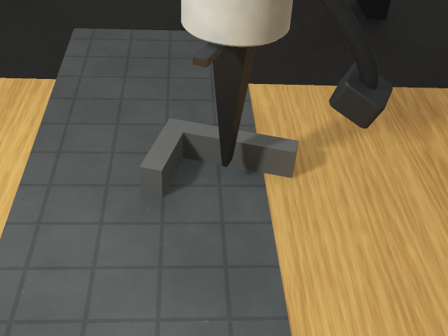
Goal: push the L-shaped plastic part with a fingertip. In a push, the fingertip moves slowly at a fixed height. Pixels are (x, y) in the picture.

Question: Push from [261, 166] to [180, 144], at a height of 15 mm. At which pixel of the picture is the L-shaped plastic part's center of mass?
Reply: [208, 152]

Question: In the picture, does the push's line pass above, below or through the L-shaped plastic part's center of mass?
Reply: Through it

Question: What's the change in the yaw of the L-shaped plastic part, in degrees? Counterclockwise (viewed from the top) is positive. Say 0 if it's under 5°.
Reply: 0
